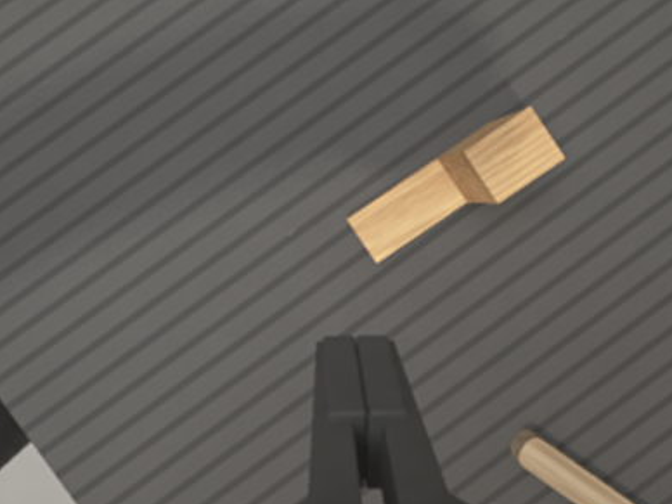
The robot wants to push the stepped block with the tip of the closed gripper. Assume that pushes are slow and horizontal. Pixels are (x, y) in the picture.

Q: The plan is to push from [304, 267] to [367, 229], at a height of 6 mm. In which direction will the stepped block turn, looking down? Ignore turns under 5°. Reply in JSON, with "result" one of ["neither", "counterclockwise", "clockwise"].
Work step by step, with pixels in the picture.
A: In the picture, it goes mostly right.
The center of mass is at [474, 170]. Projected to the push's height, it's at [463, 171].
The push's line passes through the center of mass.
Pushing right, through the center of mass, slides it with almost no turn.
Answer: {"result": "neither"}
